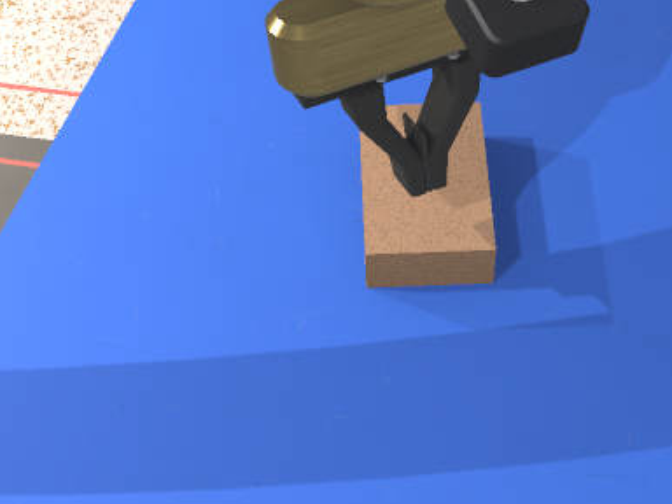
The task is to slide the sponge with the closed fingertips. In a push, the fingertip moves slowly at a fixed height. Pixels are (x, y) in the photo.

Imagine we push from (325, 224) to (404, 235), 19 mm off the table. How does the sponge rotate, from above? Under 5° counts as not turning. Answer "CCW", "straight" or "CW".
CCW
